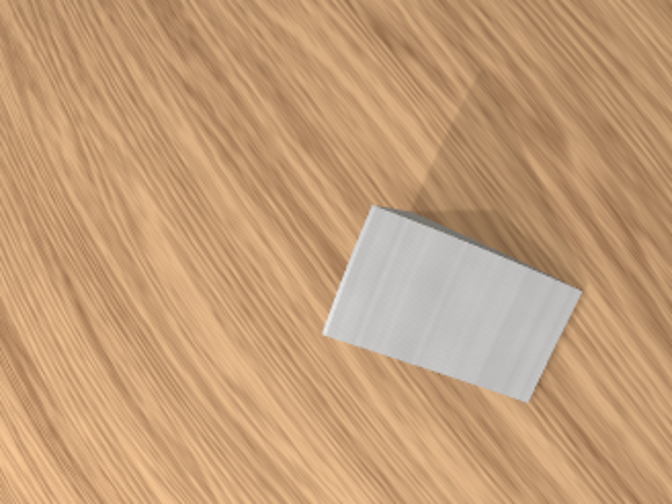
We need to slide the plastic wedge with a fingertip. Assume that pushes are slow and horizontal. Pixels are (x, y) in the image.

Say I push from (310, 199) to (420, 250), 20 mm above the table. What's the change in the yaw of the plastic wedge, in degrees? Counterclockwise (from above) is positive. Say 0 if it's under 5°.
-20
